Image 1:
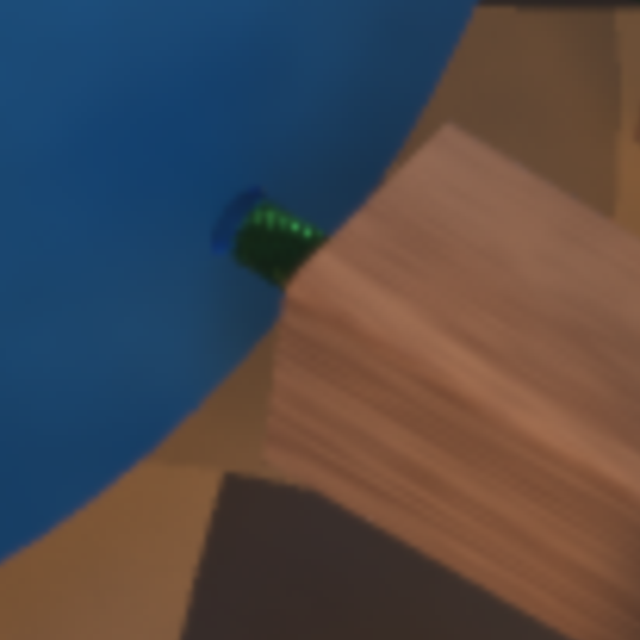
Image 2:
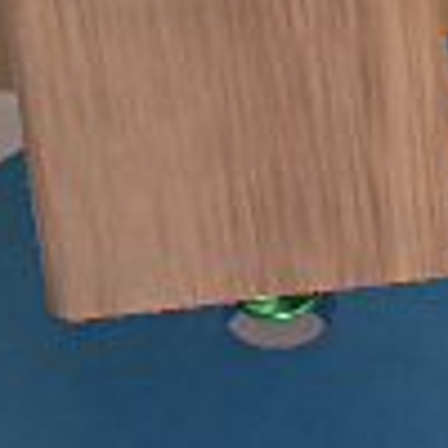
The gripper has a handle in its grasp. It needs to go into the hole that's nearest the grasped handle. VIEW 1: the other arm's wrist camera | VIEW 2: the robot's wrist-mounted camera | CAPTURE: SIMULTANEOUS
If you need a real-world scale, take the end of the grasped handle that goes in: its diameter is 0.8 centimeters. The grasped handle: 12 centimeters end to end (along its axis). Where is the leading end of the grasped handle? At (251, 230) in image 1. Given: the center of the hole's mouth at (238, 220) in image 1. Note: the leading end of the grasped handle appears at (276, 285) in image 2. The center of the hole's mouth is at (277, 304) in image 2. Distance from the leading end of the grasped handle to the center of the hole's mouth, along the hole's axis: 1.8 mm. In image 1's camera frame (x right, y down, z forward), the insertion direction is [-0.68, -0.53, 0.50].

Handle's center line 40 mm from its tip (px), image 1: (576, 424)
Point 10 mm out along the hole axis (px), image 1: (307, 272)
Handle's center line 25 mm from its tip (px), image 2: (236, 27)
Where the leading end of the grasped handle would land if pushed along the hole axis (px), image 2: (276, 303)
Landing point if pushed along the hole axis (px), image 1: (238, 220)
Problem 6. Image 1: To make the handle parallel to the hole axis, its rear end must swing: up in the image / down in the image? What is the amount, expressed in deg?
Down, 6°
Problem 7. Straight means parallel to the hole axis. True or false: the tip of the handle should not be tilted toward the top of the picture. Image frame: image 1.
False
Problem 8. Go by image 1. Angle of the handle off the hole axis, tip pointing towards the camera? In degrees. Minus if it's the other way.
4
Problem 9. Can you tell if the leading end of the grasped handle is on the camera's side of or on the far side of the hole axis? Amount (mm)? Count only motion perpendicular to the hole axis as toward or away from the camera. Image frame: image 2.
0.0 mm
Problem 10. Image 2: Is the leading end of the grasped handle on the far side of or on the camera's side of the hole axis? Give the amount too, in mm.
0.0 mm
